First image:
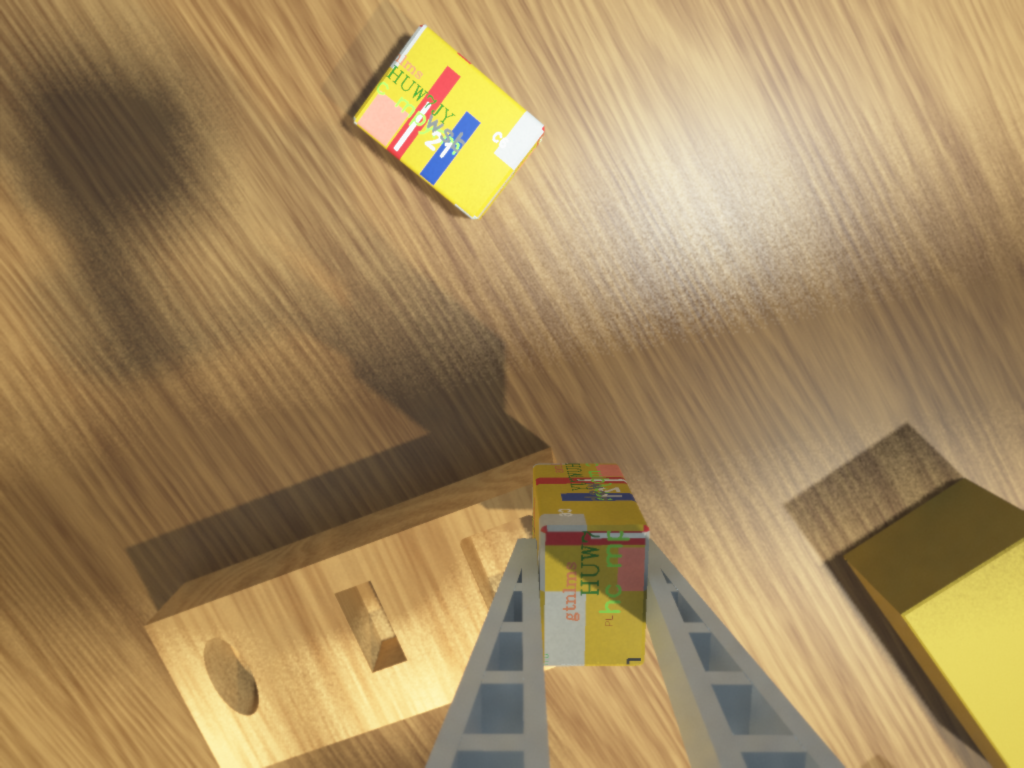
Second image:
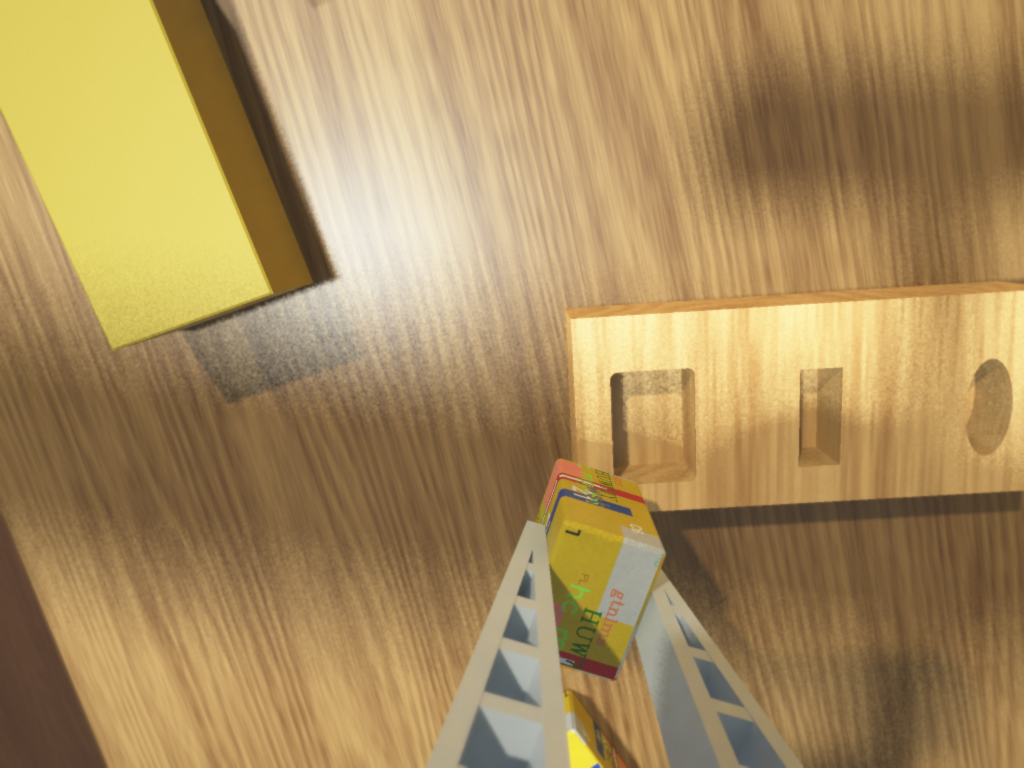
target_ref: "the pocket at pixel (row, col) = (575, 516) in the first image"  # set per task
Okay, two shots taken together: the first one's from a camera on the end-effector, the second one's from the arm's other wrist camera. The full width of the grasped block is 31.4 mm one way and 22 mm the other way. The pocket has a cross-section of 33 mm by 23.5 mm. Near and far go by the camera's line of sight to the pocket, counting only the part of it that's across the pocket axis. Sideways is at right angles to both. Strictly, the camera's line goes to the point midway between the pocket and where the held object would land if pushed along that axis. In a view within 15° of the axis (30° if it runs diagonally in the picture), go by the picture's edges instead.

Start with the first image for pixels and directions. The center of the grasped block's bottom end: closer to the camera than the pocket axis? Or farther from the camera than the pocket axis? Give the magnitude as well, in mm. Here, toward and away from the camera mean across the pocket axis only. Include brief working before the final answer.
The first image: leading end at (574, 520), pocket at (516, 575)
The second image: leading end at (578, 523), pocket at (653, 427)
Let g be the gap along the axis, d the offset away from the first image's camera, and s the offset to the right in the first image
s ≈ 17.3 mm
In the first image it looks -14.1 mm out along the axis: 0.45 g + 0.89 d - 0.08 s = -14.1
In the second image it looks 10.2 mm out along the axis: 0.32 g - 0.64 d - 0.7 s = 10.2
Solving: g = 20.5 mm, d = -24.6 mm
Final answer: 24.6 mm closer

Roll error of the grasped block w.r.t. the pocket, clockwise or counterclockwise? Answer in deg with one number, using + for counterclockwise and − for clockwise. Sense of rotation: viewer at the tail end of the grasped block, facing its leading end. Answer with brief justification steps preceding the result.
Across its leading end, its midline runs from (536, 520) to (613, 520)
Matched to the pocket, that would run from (538, 533) to (611, 506)
So it's rolled about 21° clockwise
Final answer: -21

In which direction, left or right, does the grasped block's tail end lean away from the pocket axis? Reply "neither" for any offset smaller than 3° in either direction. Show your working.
Leading end at (574, 520)
30 mm back along its center line: (587, 572)
If it were straight, that would be at (585, 573)
The difference has a component of 2.6 px right
At about 4.56 px/mm, that's 2.6 / 4.56 = 0.6 mm
Its tail end leans asin(0.6 / 30) = 1° that way, so its leading end points left
Final answer: neither

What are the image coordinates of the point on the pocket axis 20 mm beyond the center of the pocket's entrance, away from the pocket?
(515, 610)

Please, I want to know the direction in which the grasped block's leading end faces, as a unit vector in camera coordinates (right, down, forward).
[-0.01, -0.20, 0.98]

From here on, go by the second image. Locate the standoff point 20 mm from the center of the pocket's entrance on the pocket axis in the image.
(667, 448)

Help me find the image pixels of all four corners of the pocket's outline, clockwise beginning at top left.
(609, 372), (694, 367), (696, 480), (613, 485)

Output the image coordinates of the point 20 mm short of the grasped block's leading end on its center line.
(583, 557)

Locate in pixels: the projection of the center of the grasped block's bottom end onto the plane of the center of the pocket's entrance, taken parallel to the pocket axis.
(572, 495)

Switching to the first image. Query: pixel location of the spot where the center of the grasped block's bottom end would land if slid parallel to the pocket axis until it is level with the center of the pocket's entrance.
(569, 492)
